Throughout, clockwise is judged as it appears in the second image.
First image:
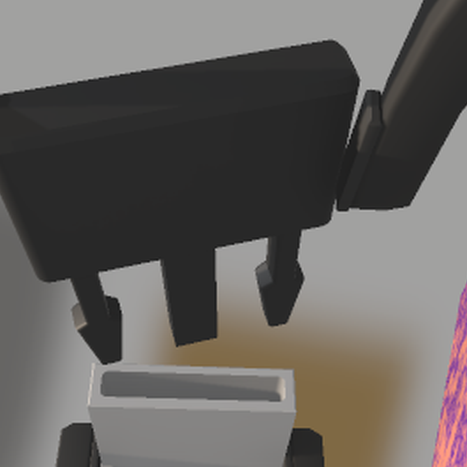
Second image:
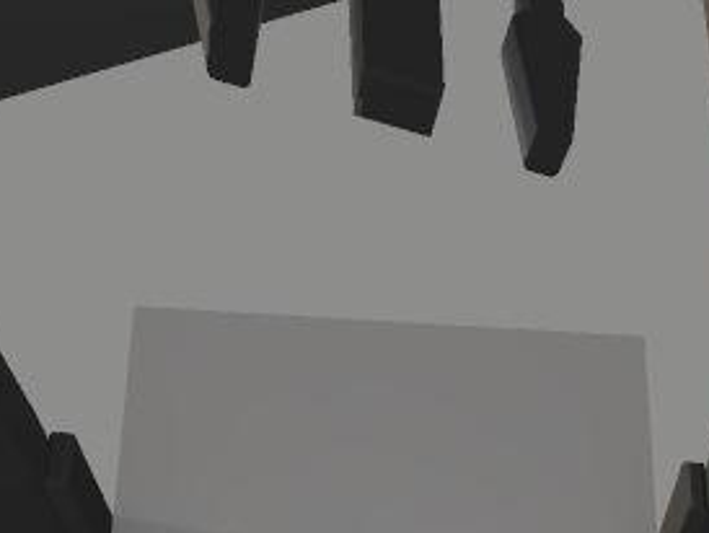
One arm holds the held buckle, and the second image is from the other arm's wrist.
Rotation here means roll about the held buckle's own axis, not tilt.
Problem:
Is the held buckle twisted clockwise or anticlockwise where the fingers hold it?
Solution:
clockwise
